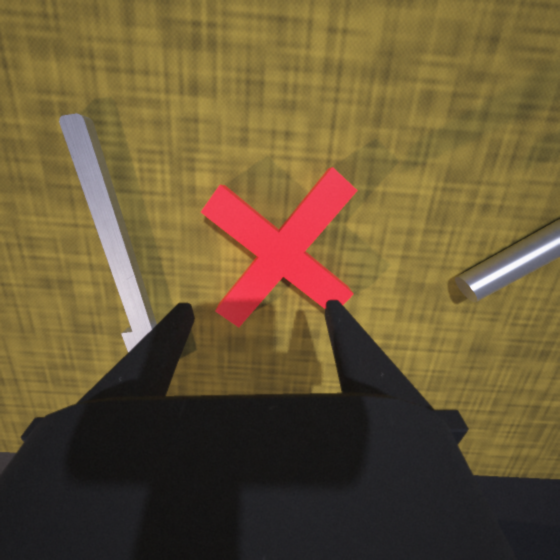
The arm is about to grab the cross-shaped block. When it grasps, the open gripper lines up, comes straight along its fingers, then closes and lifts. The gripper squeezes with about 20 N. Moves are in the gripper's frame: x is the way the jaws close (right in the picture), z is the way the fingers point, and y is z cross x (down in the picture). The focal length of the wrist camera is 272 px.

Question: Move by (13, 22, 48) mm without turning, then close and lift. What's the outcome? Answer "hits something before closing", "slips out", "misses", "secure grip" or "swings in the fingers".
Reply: hits something before closing

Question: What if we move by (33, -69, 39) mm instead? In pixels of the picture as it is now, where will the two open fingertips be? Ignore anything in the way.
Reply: (262, 128) and (401, 125)

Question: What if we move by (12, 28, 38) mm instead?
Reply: (236, 305) and (332, 303)
